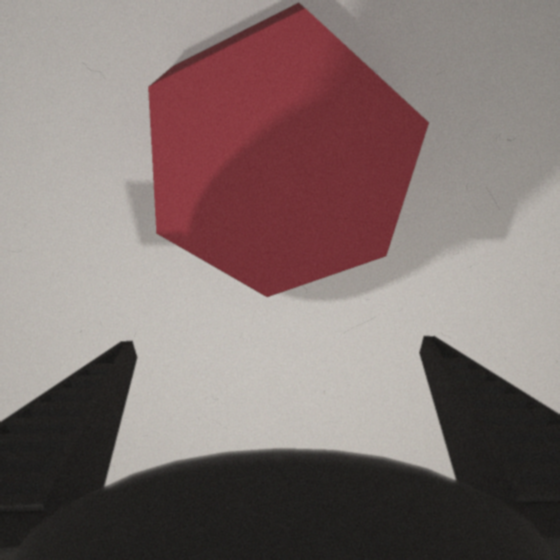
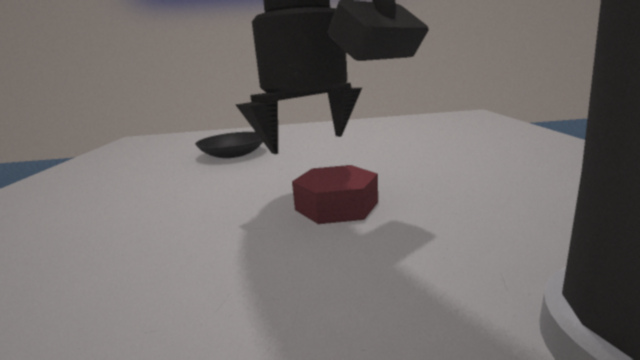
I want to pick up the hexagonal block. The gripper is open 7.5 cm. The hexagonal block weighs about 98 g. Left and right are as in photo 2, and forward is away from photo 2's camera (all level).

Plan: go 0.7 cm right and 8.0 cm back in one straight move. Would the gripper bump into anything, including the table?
No
